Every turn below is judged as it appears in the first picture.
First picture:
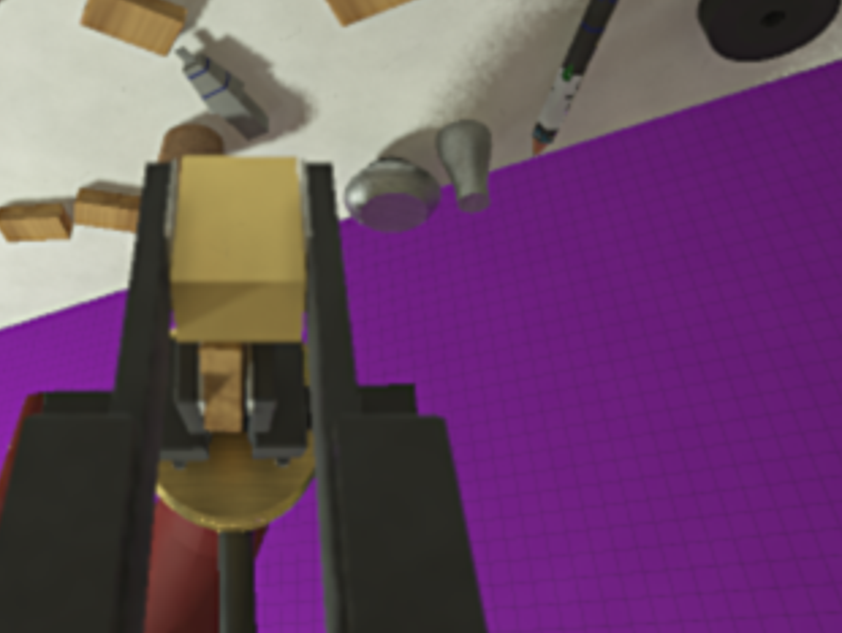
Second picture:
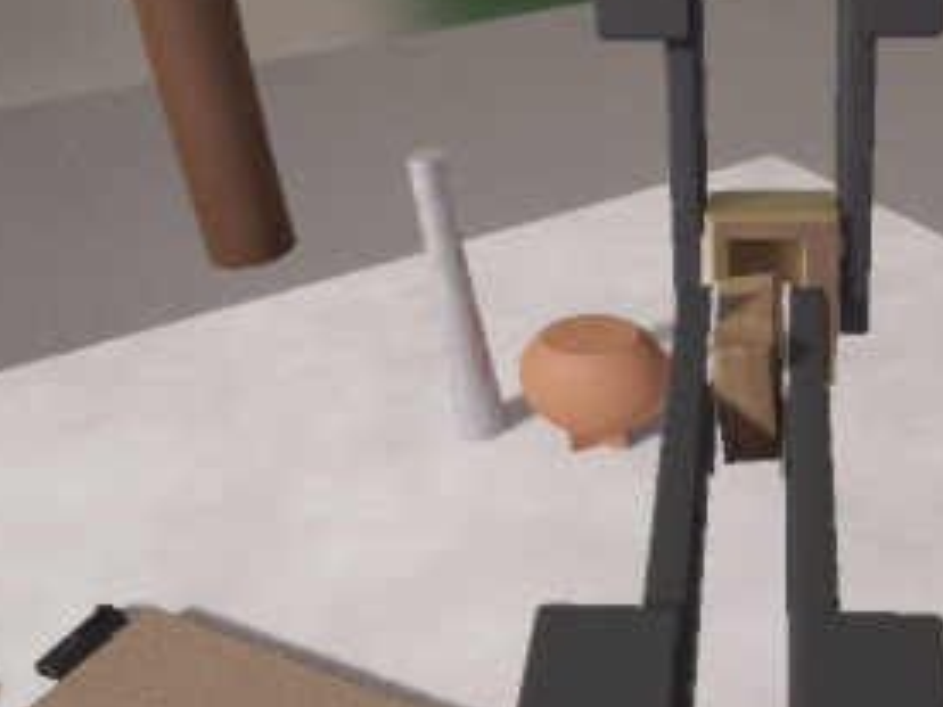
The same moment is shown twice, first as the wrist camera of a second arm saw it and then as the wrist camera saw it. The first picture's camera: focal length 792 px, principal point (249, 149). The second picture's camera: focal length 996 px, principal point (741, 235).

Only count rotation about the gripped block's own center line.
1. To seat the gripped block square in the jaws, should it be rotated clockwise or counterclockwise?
counterclockwise
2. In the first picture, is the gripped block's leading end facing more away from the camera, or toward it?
toward
